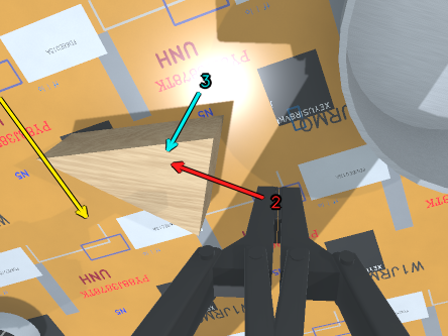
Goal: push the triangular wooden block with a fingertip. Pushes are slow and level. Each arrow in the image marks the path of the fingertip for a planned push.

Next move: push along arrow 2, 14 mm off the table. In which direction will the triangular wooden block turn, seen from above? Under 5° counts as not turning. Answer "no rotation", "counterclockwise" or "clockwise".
no rotation

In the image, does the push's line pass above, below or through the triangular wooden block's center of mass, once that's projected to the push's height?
Through it

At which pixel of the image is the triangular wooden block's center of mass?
(160, 165)

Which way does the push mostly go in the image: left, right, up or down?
left

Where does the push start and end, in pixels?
From (262, 197) to (173, 164)
